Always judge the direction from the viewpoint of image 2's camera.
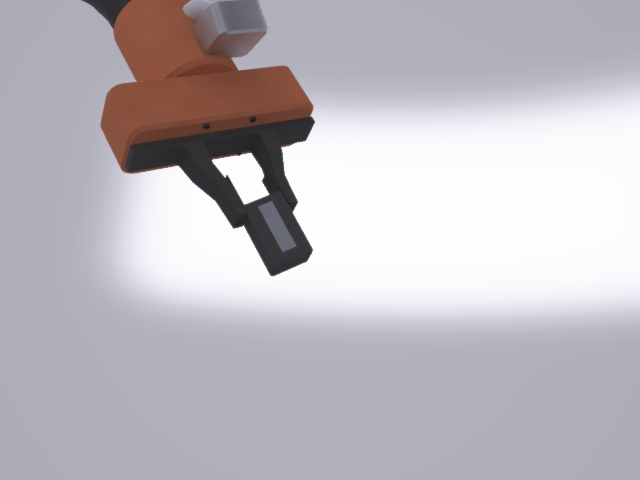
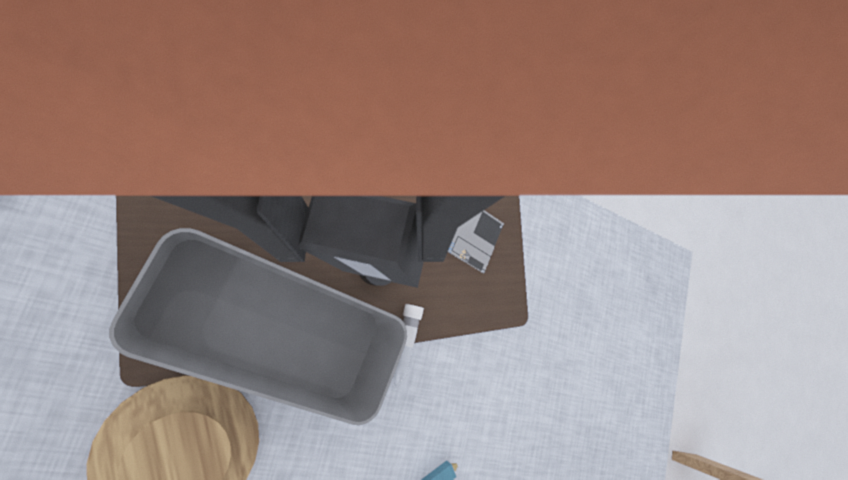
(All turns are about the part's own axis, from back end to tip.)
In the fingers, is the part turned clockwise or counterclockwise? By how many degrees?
13 deg clockwise

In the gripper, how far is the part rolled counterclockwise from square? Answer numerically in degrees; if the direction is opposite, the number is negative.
-13
